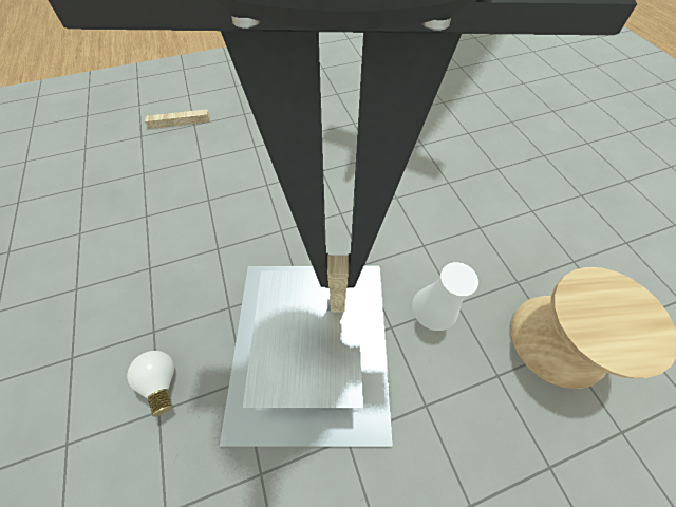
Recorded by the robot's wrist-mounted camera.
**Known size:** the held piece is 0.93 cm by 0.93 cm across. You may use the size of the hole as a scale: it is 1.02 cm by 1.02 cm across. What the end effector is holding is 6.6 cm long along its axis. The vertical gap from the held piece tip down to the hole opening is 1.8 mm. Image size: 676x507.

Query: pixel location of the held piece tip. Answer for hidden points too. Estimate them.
(338, 304)
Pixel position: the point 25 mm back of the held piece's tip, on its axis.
(338, 292)
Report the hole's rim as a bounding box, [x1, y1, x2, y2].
[326, 296, 342, 311]
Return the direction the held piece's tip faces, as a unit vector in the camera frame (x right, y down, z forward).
[0.00, 0.44, 0.90]
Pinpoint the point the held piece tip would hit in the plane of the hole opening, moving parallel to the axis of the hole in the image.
(338, 305)
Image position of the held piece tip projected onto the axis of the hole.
(334, 302)
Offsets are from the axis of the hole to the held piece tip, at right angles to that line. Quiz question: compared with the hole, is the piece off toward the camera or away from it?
Toward it
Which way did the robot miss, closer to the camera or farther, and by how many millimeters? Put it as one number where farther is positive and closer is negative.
-2 mm
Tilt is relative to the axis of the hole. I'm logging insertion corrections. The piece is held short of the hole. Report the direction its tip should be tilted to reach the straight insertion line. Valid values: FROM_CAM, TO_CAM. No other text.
TO_CAM
